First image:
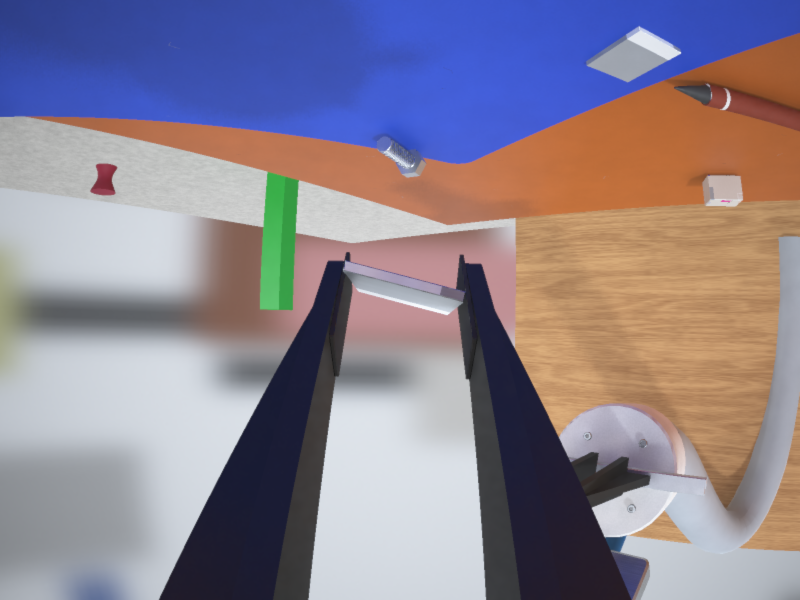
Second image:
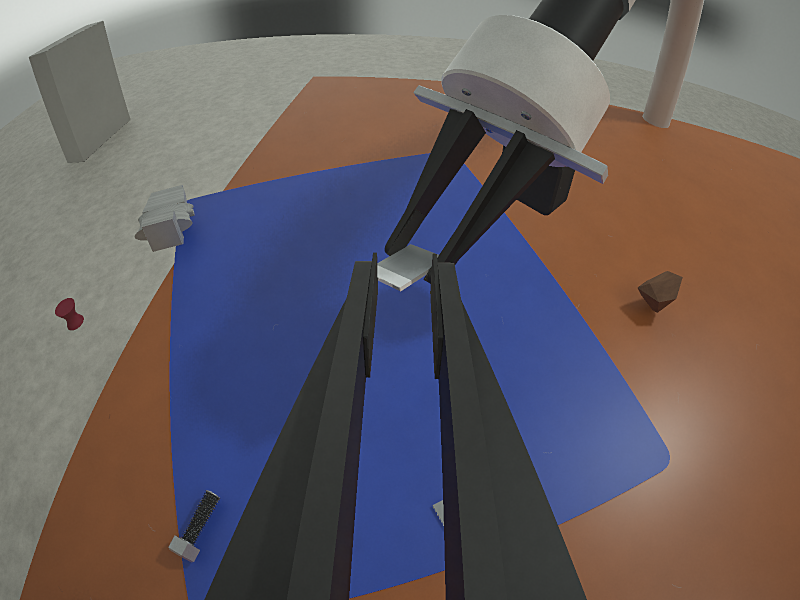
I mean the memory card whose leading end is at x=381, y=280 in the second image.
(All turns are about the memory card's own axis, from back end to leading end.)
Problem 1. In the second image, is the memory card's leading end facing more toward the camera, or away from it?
Toward

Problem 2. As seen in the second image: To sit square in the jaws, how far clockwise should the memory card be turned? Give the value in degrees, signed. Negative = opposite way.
14

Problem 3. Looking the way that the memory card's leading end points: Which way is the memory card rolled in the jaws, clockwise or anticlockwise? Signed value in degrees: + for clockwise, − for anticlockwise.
14

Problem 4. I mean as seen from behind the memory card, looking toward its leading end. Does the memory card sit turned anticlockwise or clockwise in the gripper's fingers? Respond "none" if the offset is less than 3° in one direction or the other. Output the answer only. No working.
Clockwise

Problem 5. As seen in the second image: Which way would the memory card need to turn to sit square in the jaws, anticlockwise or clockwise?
Clockwise
